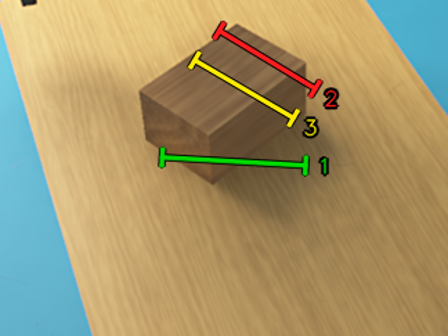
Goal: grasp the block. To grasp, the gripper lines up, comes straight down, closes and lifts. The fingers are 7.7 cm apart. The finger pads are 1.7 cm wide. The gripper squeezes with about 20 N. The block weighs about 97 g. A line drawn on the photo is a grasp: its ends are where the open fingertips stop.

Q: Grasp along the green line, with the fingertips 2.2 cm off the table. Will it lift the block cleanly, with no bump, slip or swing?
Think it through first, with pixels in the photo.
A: Open fingertips: (162, 157) and (305, 165)
Way in: clear.
The fingers overlap it by 1.6 cm from their tips.
They meet a corner or a slope.
That's too steep for friction to hold.
Answer: No
